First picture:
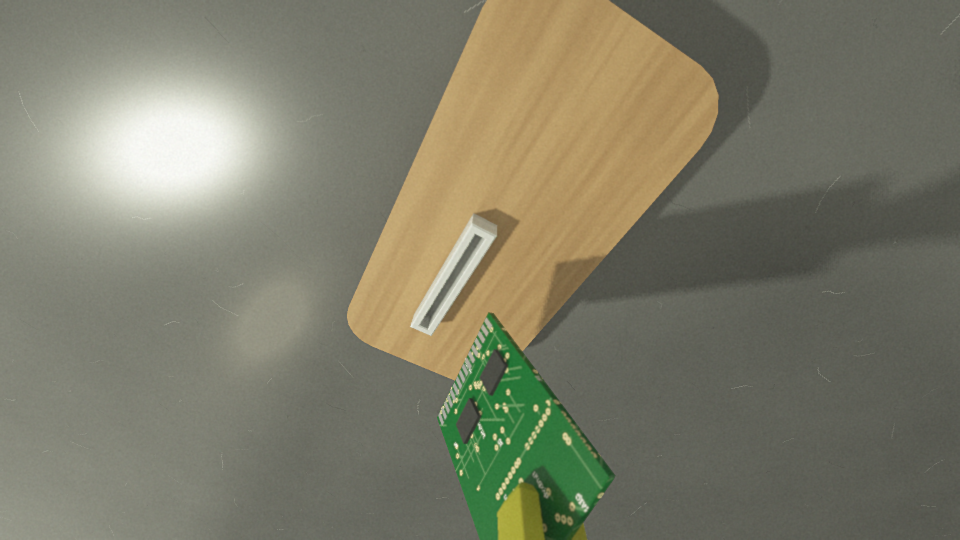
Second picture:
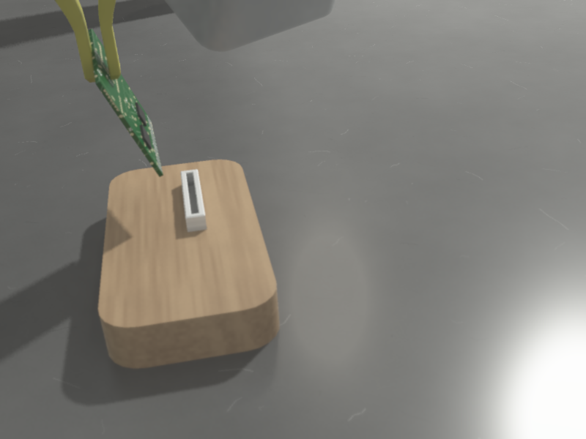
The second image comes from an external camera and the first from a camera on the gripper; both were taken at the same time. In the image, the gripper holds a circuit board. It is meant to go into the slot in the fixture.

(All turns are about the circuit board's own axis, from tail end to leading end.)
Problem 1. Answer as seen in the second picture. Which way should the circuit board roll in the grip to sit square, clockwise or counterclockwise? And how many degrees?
2° clockwise
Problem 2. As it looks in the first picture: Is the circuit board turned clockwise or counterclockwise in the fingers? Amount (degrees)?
2° counterclockwise
